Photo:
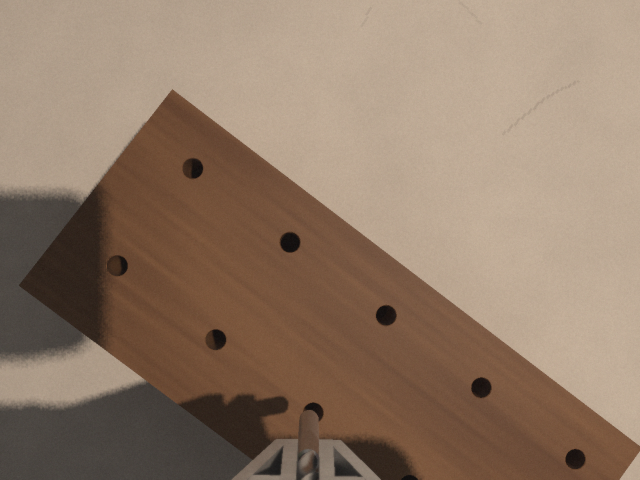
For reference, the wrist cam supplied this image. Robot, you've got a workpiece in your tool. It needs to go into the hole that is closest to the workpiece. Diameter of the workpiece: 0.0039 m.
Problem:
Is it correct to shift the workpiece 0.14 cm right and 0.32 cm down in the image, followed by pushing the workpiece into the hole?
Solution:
Yes. It's already straight, so go ahead.
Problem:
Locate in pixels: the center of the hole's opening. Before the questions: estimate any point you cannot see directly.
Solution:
(313, 413)
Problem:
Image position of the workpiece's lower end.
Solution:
(308, 419)
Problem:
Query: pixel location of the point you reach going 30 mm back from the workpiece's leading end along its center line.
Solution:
(307, 473)
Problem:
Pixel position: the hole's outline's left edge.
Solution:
(302, 413)
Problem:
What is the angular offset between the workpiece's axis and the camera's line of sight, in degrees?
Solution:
15°
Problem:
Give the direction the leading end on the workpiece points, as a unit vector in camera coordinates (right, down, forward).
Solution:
[-0.01, 0.02, 1.00]
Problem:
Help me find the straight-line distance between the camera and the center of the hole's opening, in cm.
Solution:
14.4 cm
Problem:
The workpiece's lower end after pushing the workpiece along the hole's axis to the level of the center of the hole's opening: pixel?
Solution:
(306, 399)
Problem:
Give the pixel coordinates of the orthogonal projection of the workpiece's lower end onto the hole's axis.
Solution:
(315, 435)
